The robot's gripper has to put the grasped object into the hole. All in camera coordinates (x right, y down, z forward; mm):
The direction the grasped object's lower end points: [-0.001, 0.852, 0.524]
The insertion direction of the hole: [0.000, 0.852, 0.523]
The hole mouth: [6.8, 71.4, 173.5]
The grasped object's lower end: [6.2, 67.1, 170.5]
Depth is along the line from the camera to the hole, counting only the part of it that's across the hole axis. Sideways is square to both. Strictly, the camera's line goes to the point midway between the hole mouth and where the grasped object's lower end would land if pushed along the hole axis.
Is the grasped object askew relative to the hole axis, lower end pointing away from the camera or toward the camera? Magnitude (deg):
0 deg
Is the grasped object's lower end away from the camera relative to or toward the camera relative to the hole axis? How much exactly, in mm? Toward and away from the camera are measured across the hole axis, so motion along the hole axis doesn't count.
toward, 0.4 mm
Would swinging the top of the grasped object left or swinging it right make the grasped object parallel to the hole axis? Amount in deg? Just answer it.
0 deg
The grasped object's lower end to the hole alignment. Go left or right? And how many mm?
right, 0.6 mm
